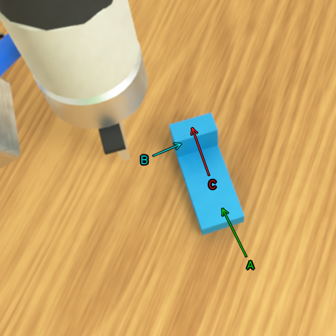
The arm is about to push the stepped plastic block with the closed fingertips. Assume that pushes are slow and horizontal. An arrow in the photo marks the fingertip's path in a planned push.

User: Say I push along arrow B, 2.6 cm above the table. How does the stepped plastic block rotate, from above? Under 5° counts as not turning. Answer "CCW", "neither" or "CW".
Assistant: CW
